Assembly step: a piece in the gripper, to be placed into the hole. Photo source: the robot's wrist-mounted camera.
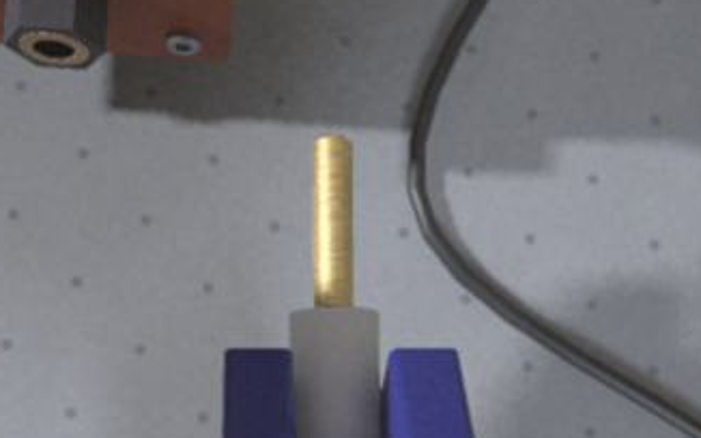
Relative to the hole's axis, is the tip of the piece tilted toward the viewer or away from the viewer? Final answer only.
away
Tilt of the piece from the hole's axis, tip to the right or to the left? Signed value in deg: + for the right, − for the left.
-3
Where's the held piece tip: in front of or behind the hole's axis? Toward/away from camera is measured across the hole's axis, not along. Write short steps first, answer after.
Tip at (332, 139), hole at (54, 49)
Gap along the axis ≈ 9.4 mm
Pushed straight in, it lands at (336, 49)
Its miss has a component of 27.1 px toward the viewer
Scale that way ≈ 4.4 px/mm
Offset = 27.1 / 4.4 = 6.2 mm
=> in front
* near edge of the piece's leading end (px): (334, 133)
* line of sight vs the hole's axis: 66°
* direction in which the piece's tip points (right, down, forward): [0.00, -1.00, 0.08]
